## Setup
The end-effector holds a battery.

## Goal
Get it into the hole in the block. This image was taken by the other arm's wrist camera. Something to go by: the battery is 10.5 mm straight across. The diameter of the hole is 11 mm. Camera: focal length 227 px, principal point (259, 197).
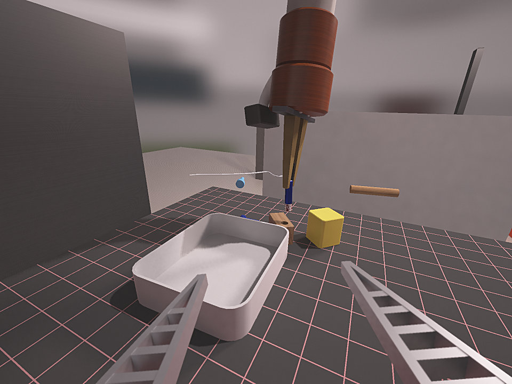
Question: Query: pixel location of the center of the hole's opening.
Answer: (284, 222)
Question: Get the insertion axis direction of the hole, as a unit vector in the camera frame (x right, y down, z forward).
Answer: [-0.03, 0.94, 0.35]
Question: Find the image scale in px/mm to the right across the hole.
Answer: 0.7
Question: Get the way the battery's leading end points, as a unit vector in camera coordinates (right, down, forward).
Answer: [0.01, 0.97, 0.25]
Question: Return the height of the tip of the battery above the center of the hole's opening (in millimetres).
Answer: 19.5
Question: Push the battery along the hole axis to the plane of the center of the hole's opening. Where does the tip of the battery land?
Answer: (287, 222)
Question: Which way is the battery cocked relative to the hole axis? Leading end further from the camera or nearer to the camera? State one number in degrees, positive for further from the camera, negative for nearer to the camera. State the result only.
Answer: -6
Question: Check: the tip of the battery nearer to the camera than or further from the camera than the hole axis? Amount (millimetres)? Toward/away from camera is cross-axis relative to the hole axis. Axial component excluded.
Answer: Hard to tell from this view: somewhere between 2.0 mm nearer and 12.0 mm further. I'd look again from closer, or from another side.
